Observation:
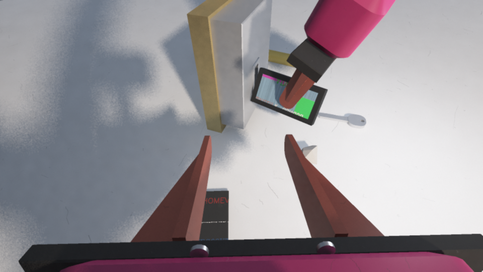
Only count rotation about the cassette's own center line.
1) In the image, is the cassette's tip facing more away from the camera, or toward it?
away
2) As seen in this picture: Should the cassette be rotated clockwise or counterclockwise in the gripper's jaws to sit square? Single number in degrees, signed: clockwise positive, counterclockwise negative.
-29
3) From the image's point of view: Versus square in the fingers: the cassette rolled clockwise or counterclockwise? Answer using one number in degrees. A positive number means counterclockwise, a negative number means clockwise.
-29
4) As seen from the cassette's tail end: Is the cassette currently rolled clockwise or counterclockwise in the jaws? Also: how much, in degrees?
29° clockwise
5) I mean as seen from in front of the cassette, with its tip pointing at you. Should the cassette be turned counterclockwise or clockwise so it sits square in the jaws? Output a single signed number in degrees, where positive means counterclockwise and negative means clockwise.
-29
